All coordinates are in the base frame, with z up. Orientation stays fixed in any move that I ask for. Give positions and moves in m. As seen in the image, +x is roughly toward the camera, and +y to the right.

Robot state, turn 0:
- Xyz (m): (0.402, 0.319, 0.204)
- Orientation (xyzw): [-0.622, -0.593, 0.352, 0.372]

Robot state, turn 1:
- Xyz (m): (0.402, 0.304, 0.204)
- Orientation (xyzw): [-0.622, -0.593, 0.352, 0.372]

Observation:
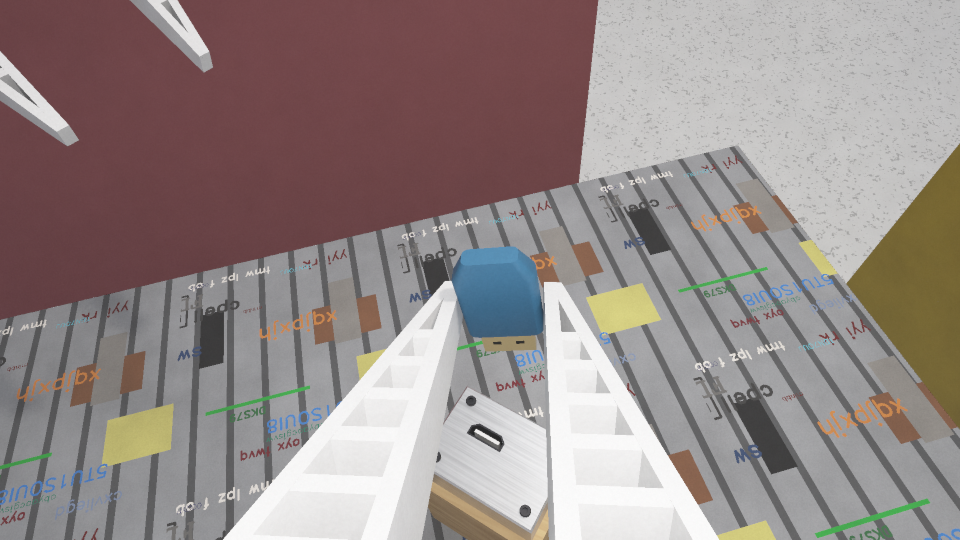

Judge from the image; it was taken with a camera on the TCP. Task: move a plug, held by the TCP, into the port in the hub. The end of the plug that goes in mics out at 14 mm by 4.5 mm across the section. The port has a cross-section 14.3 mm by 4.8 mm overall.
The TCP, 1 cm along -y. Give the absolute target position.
(0.402, 0.294, 0.204)
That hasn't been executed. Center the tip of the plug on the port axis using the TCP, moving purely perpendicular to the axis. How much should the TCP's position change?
(-0.005, -0.011, 0.000)
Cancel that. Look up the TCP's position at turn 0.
(0.402, 0.319, 0.204)
